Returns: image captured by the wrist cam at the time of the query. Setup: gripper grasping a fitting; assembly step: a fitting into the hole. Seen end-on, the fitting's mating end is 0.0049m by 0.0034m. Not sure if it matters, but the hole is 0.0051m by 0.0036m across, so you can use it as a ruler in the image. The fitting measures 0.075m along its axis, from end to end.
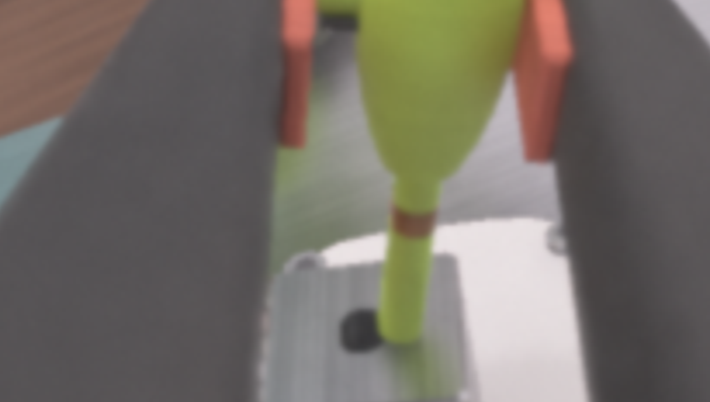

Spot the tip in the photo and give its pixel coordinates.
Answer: (400,322)

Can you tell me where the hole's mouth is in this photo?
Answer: (362,330)

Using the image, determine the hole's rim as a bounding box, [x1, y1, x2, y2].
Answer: [339, 308, 385, 354]

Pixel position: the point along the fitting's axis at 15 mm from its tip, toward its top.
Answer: (419,164)

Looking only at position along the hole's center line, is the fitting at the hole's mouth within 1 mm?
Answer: Yes

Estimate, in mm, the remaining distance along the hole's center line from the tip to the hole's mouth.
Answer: 0.5 mm

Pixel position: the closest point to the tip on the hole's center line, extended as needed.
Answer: (361,325)

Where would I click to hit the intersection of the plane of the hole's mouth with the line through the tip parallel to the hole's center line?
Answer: (401,327)

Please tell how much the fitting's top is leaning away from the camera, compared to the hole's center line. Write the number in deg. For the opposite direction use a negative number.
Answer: -2

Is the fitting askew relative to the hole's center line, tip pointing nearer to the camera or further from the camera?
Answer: Further

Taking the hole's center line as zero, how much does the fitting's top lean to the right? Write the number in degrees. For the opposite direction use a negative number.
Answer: 14

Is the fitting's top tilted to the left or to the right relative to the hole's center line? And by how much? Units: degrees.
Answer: 14° right

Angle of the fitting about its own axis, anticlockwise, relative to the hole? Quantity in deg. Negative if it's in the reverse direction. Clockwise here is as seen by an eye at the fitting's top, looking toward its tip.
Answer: 0
